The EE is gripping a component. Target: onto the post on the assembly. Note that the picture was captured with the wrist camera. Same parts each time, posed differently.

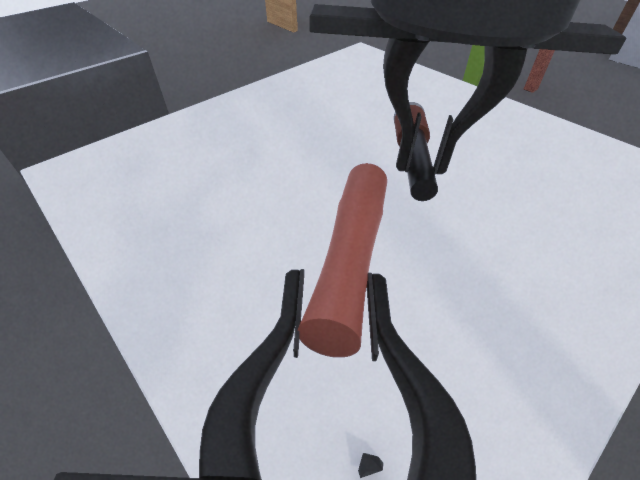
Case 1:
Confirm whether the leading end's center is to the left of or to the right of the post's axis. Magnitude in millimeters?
24.5 mm left
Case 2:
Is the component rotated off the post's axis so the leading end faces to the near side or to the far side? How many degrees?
5 deg to the far side
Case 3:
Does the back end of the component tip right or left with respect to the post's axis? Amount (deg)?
8 deg left
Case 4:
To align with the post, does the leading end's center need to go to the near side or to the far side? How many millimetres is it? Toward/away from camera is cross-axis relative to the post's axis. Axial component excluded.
13.2 mm to the far side
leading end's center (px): [367, 180]
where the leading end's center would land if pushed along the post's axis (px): [367, 175]

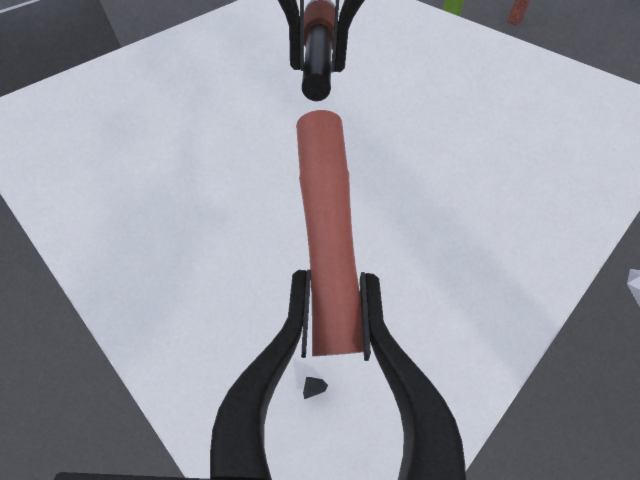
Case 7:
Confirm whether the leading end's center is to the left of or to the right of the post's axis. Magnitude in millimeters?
2.0 mm right
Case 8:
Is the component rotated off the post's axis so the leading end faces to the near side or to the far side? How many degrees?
19 deg to the near side
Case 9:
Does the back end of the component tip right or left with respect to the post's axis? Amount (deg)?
7 deg right
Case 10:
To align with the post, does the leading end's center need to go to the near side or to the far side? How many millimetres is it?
0.0 mm
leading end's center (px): [319, 124]
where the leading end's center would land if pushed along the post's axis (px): [320, 88]

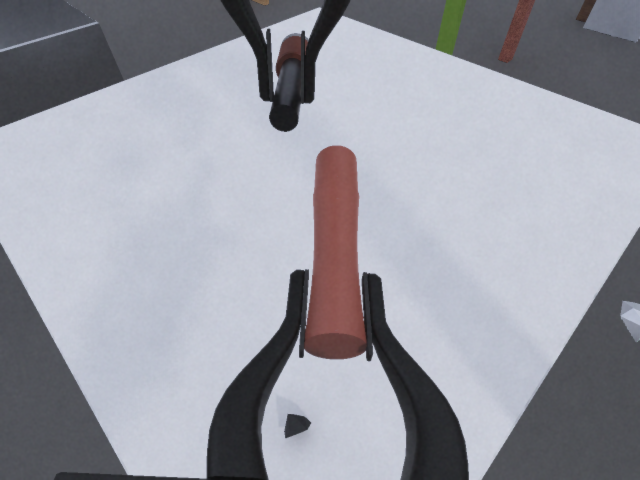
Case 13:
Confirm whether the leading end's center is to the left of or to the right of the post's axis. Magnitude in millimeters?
24.1 mm right
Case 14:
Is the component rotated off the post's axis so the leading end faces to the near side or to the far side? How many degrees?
3 deg to the near side
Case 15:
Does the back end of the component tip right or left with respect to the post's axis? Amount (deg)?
0 deg
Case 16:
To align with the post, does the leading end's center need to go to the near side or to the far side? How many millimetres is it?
11.7 mm to the near side
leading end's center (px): [336, 161]
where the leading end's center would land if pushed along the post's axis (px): [336, 147]

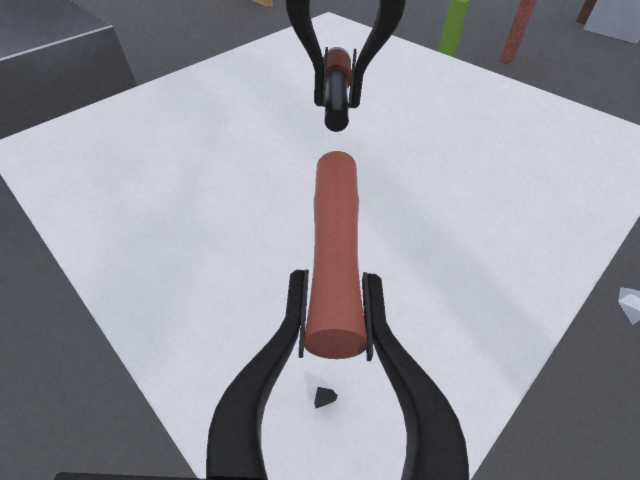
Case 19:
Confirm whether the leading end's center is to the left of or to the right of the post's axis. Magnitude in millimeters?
0.0 mm
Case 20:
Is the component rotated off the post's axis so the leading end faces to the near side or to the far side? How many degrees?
0 deg
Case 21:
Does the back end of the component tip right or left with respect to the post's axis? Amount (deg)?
0 deg
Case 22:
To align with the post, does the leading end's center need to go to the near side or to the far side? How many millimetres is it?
0.1 mm to the near side
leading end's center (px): [336, 167]
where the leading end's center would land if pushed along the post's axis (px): [336, 121]

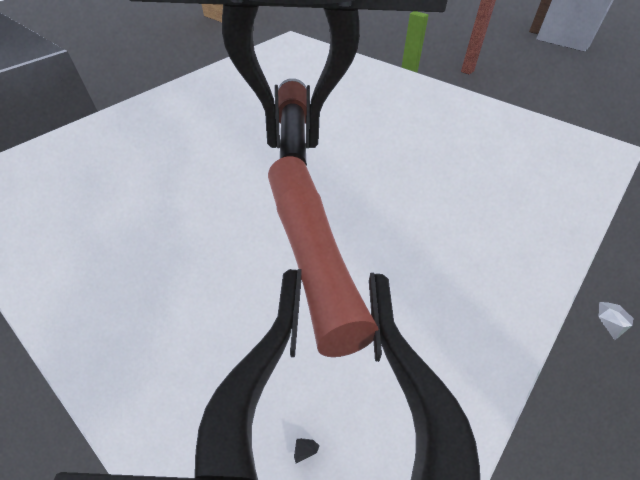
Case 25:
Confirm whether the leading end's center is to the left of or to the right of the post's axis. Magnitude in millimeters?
2.3 mm left
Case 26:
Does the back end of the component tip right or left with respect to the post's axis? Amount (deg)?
12 deg right
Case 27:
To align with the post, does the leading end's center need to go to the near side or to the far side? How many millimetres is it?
0.7 mm to the far side
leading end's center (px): [287, 173]
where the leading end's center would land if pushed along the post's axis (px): [287, 163]

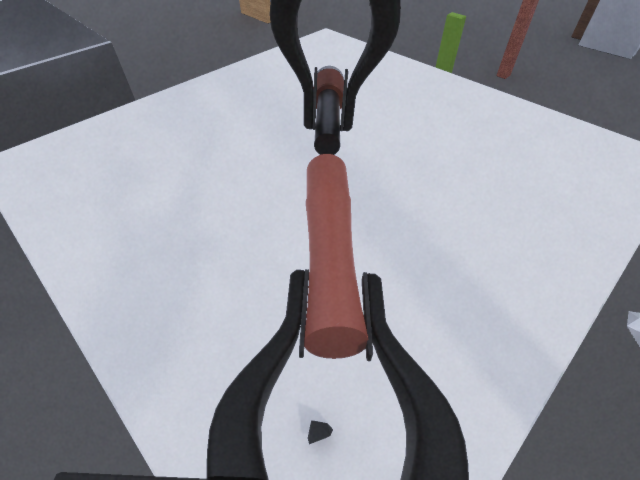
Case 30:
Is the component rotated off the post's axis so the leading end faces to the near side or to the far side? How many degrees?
0 deg
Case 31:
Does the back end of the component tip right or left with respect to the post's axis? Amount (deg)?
3 deg right
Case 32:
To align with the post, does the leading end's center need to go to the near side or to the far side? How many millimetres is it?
1.5 mm to the near side
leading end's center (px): [326, 170]
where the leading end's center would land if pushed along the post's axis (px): [327, 148]
